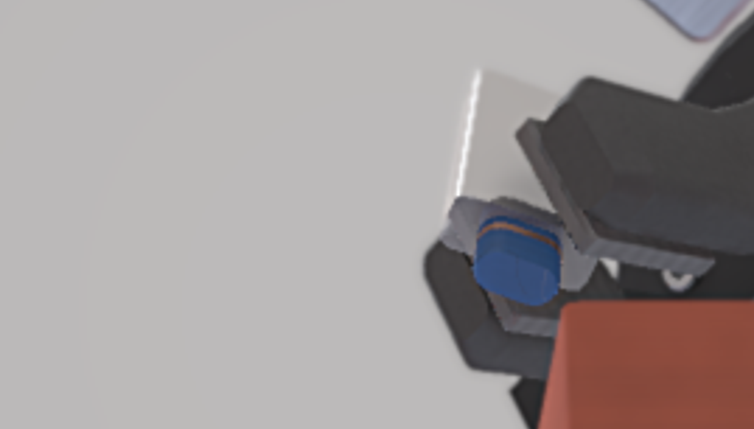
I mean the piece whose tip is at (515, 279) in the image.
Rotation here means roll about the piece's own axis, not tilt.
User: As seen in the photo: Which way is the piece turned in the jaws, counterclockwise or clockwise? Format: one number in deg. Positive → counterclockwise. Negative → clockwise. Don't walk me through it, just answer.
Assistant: +16.0
